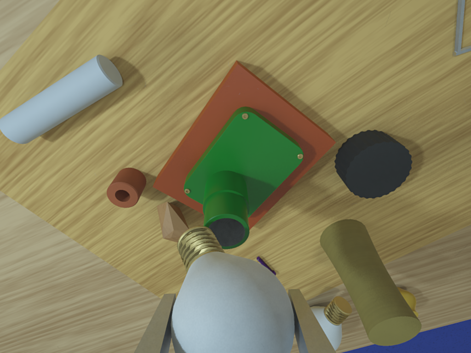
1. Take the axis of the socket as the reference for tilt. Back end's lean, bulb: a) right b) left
a
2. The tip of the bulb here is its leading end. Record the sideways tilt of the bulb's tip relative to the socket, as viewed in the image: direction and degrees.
Left, 23°
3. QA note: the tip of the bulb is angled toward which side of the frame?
Left
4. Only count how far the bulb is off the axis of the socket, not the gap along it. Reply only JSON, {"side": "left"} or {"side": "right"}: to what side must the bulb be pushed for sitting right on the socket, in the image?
{"side": "right"}
